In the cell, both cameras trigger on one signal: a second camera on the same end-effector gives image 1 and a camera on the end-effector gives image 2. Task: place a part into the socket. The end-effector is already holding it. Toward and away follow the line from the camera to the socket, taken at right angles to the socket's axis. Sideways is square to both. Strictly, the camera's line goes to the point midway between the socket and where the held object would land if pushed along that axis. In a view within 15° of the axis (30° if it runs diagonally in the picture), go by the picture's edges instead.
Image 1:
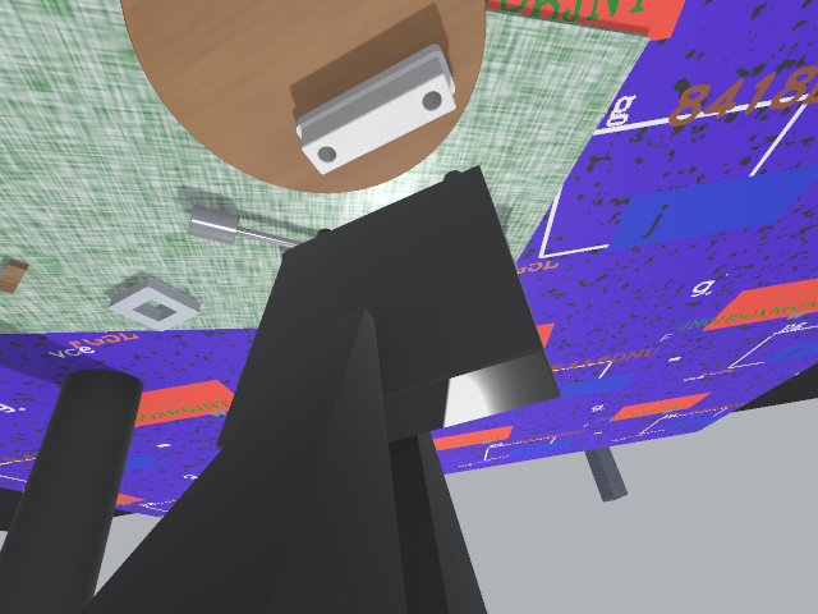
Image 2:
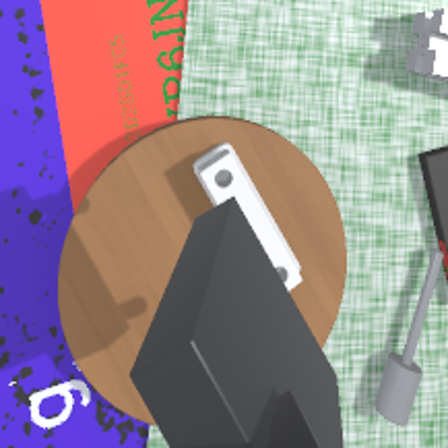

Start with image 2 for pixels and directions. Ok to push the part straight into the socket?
Not yet. Tilt the part's tail end 15° right and 2° closer to the camera, pivoting on its leading end. Move the part 1.4 mm right and 0.8 mm closer to the camera. Then guide it straight in.
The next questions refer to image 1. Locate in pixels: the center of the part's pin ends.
[387, 209]
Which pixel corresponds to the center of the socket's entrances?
[377, 129]
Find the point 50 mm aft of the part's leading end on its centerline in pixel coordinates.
[382, 322]
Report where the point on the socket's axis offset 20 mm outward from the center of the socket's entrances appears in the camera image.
[383, 162]
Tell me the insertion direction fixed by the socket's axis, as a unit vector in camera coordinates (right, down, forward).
[-0.14, -0.82, 0.55]
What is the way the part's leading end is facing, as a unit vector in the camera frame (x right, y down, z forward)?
[-0.02, -0.67, 0.74]
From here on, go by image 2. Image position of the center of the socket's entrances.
[251, 227]
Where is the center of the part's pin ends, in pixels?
[268, 275]
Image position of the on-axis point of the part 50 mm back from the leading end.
[255, 398]
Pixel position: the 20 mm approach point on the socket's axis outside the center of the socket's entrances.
[259, 244]
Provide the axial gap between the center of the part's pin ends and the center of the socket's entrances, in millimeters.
44.3 mm
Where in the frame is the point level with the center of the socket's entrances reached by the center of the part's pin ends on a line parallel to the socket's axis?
[249, 231]
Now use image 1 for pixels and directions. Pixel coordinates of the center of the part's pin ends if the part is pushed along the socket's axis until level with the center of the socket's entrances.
[374, 126]
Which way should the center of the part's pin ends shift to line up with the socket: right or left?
right
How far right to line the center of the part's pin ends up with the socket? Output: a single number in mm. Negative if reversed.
1.1
